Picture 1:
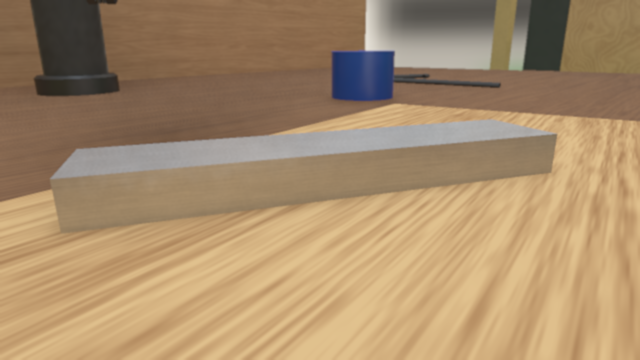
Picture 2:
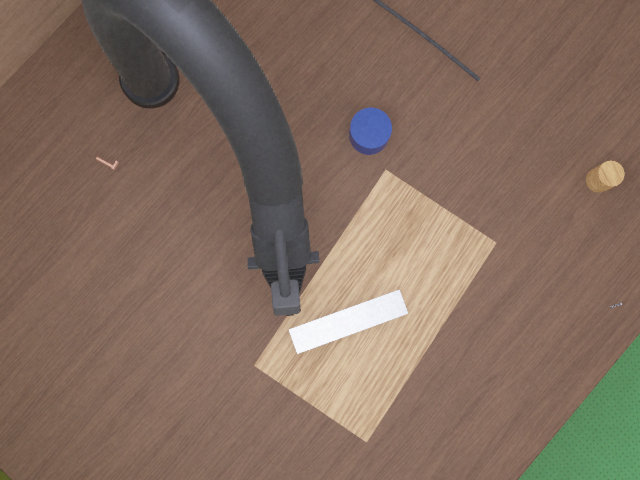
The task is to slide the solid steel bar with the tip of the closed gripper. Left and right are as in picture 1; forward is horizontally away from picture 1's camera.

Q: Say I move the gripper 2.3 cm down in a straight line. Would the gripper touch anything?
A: No
